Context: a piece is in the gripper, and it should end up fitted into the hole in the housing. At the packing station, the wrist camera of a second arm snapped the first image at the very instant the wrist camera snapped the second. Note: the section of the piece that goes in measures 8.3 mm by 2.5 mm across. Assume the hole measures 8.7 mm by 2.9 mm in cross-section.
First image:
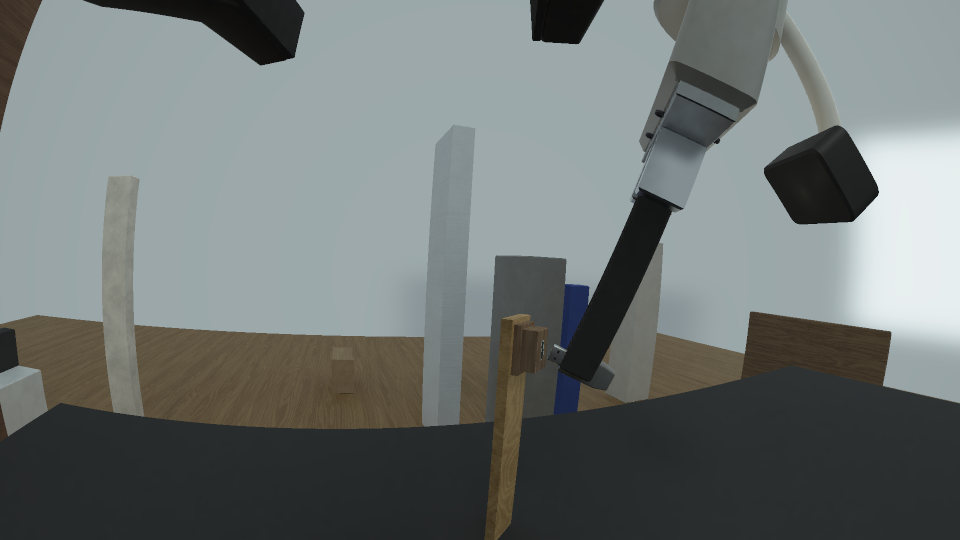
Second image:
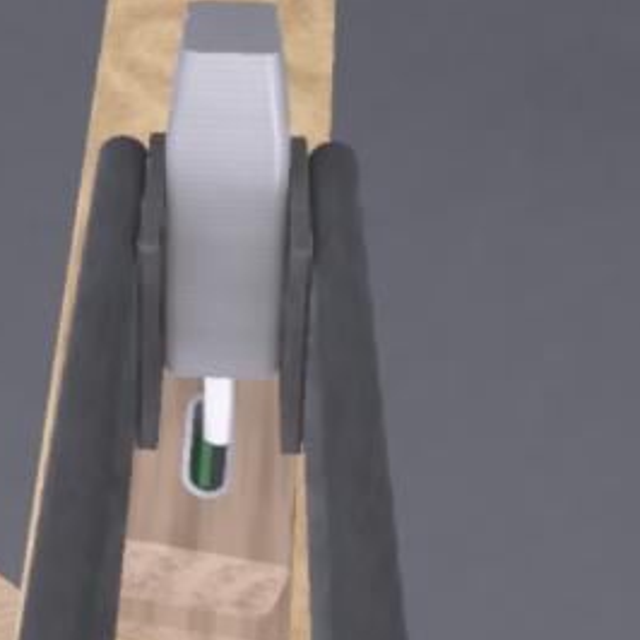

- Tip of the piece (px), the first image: (550, 351)
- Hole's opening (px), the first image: (542, 350)
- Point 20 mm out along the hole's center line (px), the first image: (583, 355)
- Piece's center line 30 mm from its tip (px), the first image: (607, 379)
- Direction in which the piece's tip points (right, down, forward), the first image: [-0.88, -0.42, 0.23]
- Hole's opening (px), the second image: (208, 444)
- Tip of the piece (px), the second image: (220, 415)
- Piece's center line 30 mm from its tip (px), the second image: (231, 50)
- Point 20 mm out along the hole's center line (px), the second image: (271, 293)
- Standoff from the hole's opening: 4.1 mm
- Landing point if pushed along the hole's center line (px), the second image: (208, 443)
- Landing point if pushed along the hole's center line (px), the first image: (542, 350)

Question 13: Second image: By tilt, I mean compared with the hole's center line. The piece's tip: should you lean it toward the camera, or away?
away

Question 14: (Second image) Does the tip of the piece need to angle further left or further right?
Further left

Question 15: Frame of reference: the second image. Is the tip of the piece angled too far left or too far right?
Too far right
